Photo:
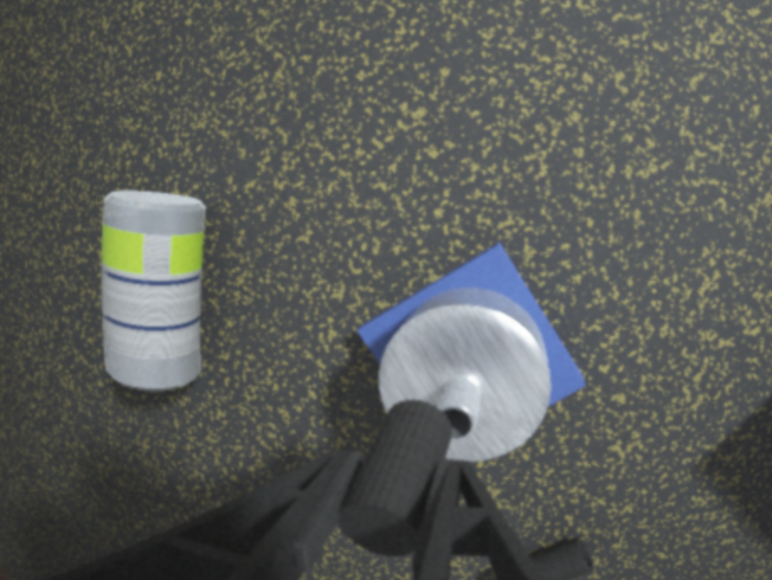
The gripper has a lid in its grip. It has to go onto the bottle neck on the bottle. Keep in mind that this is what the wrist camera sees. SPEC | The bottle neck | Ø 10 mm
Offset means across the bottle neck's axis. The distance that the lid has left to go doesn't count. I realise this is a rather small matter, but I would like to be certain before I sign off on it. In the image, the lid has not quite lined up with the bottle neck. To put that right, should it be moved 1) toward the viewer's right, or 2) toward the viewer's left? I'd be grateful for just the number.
1

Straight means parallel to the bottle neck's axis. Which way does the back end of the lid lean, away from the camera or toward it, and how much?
Away from the camera, 13 degrees.
